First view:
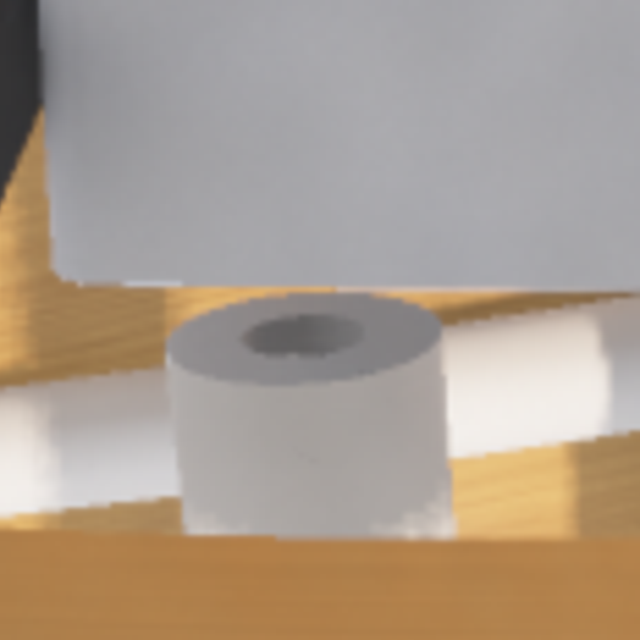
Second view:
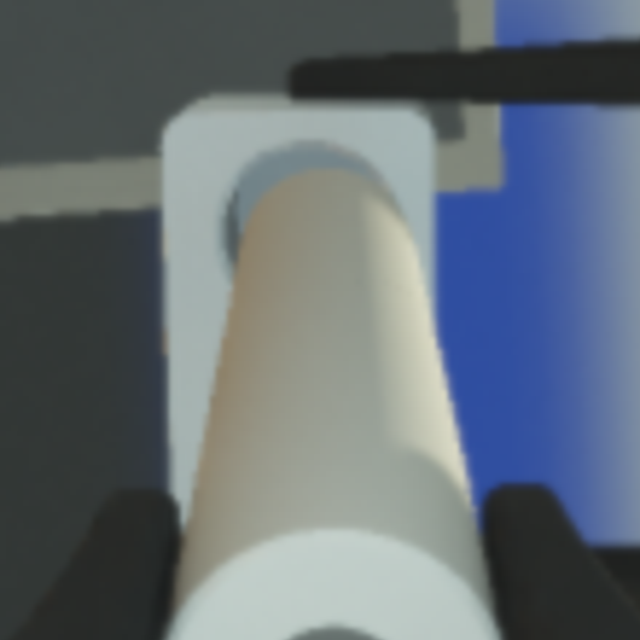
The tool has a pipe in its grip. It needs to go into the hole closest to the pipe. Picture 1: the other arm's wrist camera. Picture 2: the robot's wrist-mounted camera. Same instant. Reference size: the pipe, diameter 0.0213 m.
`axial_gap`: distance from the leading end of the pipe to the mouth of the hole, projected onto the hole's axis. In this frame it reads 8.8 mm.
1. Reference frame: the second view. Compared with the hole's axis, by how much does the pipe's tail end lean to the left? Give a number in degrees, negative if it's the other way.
-2.0
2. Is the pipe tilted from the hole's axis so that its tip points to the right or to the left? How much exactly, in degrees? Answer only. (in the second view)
2.0° left
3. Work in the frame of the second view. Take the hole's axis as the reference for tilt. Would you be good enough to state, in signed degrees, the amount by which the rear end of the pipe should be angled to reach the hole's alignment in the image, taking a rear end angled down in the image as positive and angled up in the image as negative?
-2.6°
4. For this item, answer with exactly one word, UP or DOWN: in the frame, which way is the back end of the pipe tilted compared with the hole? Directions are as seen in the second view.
DOWN
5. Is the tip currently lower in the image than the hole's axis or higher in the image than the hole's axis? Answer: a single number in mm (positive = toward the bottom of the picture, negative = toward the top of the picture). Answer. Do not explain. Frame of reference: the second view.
1.2
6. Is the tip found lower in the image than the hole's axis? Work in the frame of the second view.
Yes
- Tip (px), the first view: (303, 335)
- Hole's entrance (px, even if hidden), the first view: (287, 215)
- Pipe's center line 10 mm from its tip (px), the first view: (313, 455)
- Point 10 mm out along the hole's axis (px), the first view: (291, 337)
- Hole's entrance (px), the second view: (308, 233)
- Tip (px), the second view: (327, 253)
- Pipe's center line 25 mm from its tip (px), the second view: (327, 297)
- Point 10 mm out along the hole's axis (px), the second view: (305, 245)
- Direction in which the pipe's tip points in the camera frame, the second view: [-0.01, -0.35, 0.94]
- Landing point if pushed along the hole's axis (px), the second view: (329, 243)
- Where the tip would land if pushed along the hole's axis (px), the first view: (300, 226)
